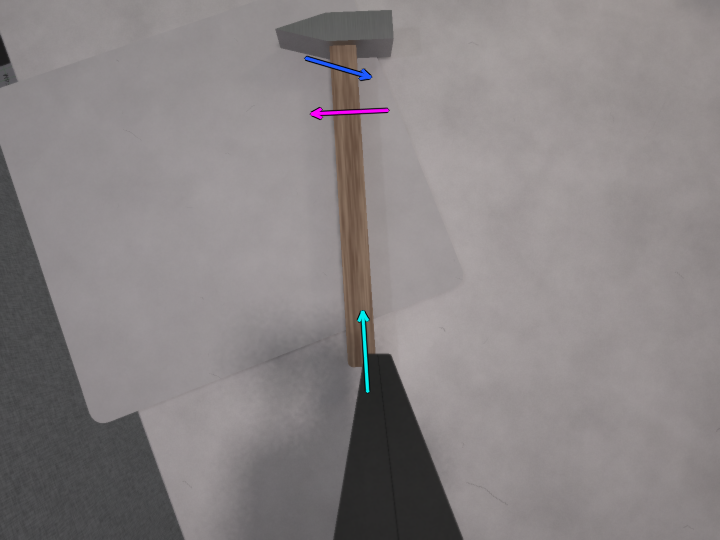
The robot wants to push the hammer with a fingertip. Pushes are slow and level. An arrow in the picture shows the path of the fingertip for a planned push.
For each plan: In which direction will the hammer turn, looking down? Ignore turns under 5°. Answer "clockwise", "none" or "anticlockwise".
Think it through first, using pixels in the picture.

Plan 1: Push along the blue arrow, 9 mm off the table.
Center of mass: (346, 61)
Path: (306, 58) to (369, 76)
Looking along the push, its line passes 6 mm right of the center of mass.
Pushing on the right turns it counterclockwise.
Answer: anticlockwise
